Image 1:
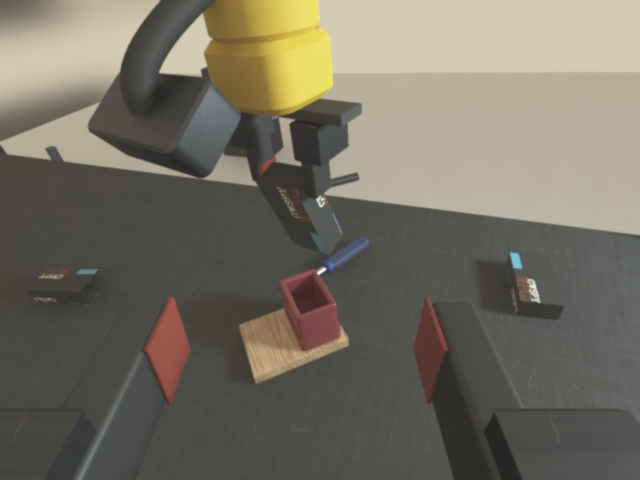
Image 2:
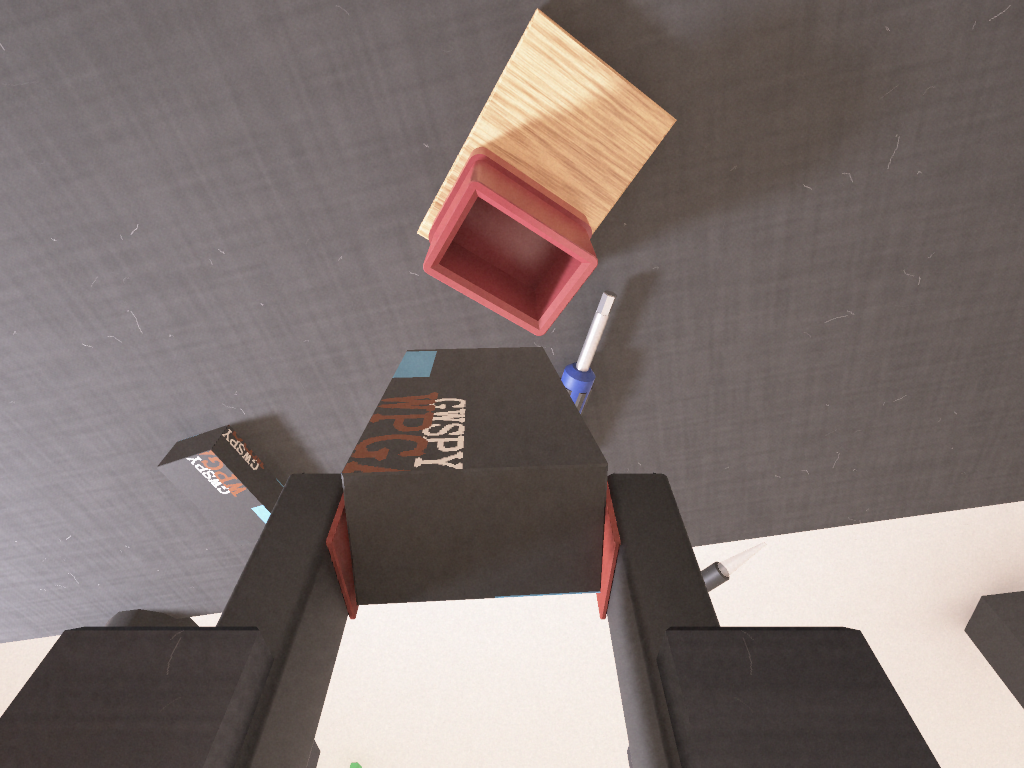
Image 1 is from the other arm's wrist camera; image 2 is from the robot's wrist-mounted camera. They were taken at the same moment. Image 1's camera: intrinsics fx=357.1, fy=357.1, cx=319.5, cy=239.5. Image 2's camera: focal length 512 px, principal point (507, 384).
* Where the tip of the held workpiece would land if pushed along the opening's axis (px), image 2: (483, 301)
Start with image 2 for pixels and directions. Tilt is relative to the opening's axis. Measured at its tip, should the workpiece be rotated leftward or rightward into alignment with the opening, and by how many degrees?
Rightward, 3°
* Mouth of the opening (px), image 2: (510, 265)
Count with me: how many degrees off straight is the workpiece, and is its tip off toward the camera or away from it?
18 degrees, away from the camera.
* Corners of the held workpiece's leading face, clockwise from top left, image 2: (407, 349), (542, 346), (541, 420), (412, 424)
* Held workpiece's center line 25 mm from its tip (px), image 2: (477, 418)
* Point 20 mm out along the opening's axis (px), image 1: (303, 275)
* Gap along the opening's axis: 53 mm
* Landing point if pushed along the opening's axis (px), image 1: (323, 285)
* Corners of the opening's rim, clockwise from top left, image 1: (285, 282), (312, 272), (329, 302), (300, 313)
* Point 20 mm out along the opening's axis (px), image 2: (510, 289)
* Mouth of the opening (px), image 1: (306, 291)
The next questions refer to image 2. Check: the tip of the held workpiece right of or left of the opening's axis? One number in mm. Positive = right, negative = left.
-9
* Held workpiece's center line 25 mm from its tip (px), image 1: (307, 220)
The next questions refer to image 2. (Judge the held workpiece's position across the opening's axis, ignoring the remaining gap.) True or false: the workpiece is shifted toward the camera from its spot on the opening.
False
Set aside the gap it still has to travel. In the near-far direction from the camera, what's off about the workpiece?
It's too far from the camera.
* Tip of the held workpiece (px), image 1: (317, 239)
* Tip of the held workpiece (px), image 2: (476, 385)
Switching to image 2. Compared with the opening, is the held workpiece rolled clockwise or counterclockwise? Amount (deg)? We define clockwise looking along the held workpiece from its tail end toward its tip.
32 degrees counterclockwise
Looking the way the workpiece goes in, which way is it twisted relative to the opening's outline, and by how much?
Counterclockwise, 32°
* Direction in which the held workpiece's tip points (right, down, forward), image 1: [0.32, 0.60, 0.73]
